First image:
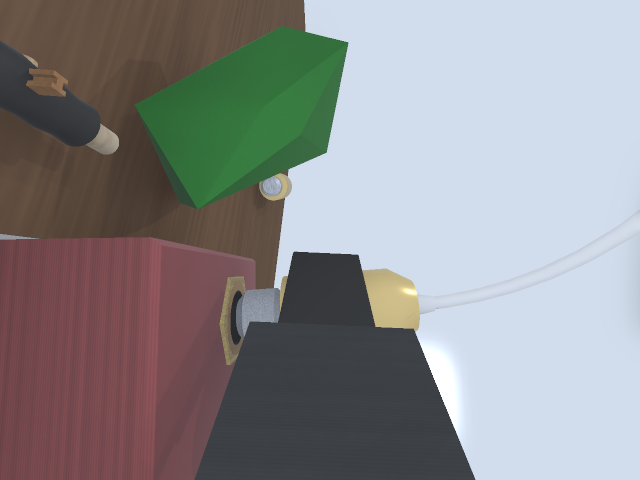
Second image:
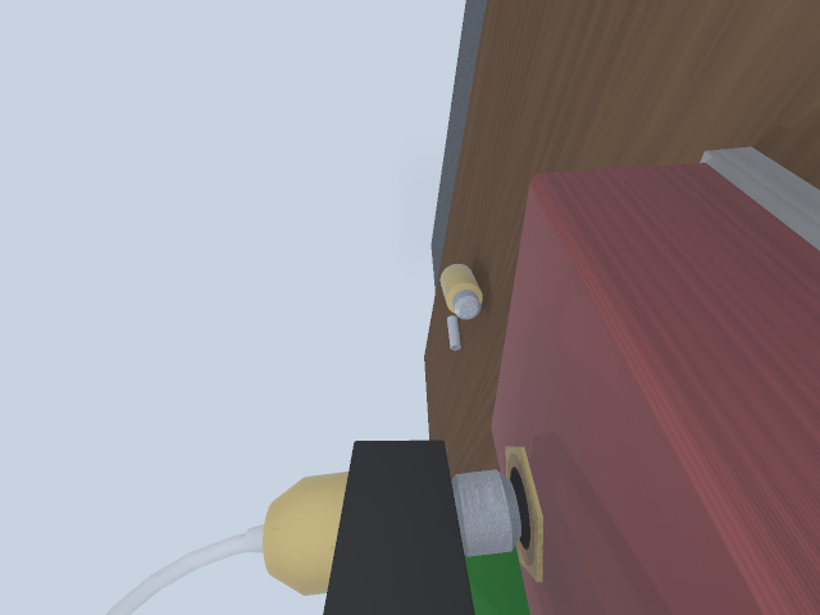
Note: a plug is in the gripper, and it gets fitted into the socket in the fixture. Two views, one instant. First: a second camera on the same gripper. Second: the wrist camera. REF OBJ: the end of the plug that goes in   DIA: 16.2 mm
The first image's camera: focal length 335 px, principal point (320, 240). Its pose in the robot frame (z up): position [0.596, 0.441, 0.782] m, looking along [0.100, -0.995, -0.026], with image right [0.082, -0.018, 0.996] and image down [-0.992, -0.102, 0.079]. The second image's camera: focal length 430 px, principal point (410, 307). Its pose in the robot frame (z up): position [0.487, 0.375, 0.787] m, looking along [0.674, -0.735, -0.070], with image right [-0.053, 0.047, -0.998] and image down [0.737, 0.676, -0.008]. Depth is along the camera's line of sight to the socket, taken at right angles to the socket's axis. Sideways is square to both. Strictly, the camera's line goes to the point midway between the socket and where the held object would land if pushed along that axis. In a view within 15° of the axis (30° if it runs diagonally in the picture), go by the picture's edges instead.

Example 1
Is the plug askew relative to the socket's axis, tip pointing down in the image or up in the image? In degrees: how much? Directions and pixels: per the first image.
3° down
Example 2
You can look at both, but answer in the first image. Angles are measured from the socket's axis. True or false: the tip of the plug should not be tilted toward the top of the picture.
False
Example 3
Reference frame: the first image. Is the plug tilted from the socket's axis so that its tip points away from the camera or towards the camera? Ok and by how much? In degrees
2° away
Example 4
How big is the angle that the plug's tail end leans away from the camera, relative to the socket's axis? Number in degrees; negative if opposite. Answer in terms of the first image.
-2
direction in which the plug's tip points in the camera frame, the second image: [0.99, -0.13, -0.01]
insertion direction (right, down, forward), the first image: [-1.00, 0.01, 0.02]
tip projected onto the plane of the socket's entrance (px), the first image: (237, 317)
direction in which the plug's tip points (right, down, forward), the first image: [-1.00, 0.08, 0.04]
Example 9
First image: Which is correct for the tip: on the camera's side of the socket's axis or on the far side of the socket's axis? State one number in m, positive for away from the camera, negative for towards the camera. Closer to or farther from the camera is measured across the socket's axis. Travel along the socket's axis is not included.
-0.0001
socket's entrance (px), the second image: (519, 506)
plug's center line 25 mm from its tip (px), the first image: (322, 311)
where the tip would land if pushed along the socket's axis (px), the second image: (519, 507)
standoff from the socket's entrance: 0.0012 m
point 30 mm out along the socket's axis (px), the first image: (335, 316)
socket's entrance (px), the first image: (237, 317)
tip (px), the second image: (514, 507)
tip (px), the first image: (241, 317)
